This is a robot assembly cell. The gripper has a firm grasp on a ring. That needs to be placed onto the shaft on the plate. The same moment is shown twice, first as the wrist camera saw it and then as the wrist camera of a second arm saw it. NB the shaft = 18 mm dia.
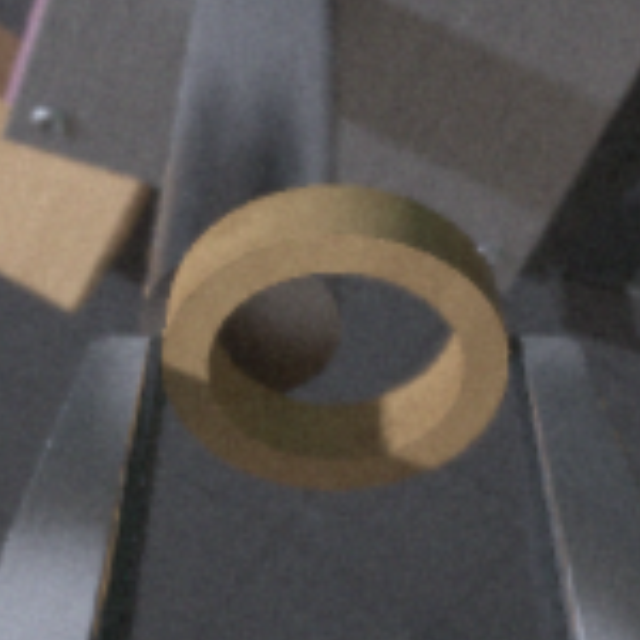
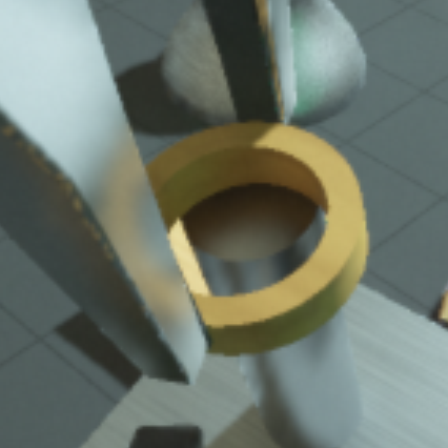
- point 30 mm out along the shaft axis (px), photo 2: [189, 8]
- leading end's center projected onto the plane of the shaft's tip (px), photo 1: [335, 305]

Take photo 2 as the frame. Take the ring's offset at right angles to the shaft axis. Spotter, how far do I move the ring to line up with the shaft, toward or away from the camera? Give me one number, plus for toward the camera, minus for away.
-9 mm

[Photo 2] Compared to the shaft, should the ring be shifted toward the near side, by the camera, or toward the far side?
Toward the far side, 9 mm.
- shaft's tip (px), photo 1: [241, 328]
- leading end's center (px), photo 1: [335, 315]
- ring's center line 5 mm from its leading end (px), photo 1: [335, 356]
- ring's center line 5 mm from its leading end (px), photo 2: [239, 227]
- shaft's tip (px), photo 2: [249, 202]
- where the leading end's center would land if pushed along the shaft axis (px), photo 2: [249, 259]
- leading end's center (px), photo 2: [247, 252]
